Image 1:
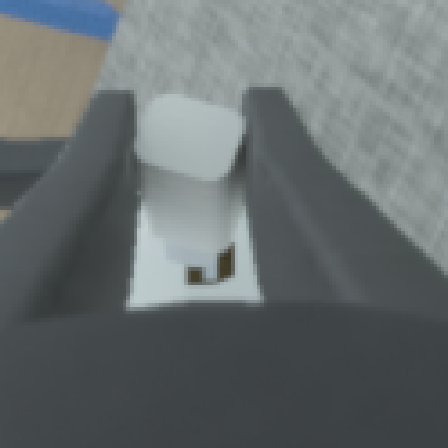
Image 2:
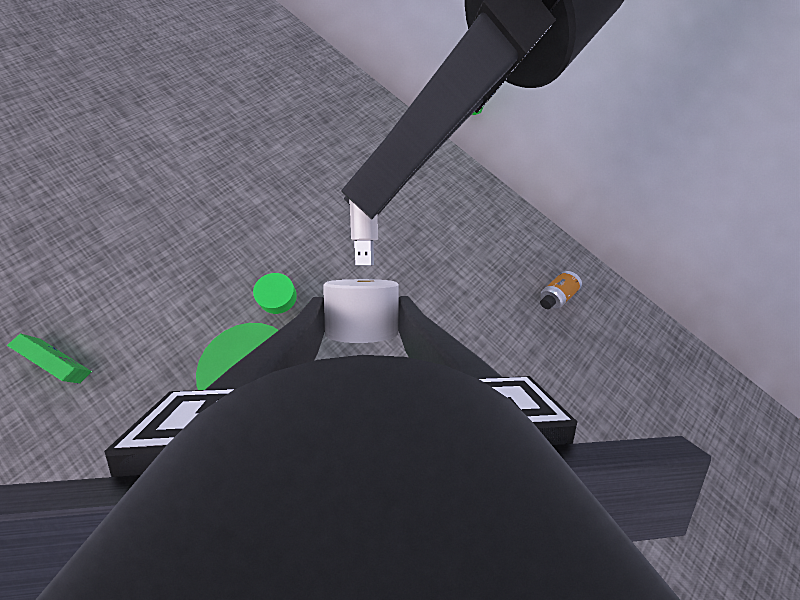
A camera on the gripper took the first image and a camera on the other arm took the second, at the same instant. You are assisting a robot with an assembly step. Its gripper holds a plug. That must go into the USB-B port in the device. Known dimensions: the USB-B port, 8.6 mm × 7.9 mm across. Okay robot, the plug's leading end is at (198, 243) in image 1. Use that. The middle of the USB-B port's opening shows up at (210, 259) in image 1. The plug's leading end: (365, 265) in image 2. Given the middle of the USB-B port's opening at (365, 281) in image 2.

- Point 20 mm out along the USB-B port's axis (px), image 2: (365, 240)
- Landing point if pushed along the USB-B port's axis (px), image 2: (365, 281)
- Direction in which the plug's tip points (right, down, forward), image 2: [0.01, 0.98, 0.18]
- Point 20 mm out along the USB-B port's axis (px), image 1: (210, 215)

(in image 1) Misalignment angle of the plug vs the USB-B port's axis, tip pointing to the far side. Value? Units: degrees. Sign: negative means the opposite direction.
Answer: -2

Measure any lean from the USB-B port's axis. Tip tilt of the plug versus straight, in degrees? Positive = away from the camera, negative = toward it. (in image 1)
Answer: -2°
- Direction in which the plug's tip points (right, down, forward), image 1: [-0.11, 0.46, 0.88]
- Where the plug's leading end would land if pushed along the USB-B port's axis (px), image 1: (198, 259)
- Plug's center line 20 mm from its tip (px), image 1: (194, 192)
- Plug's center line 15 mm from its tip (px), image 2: (364, 233)

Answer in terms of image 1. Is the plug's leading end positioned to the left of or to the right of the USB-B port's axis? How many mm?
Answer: 1.9 mm left
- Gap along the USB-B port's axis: 8.0 mm

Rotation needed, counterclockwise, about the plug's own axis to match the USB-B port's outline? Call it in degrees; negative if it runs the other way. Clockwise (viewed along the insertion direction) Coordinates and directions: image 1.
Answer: 21

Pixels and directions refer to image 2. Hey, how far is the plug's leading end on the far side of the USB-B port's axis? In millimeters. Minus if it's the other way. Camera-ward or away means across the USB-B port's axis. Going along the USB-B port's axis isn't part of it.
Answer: -1.9

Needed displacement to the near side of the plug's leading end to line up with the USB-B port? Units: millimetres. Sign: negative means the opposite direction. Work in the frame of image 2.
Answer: -1.9
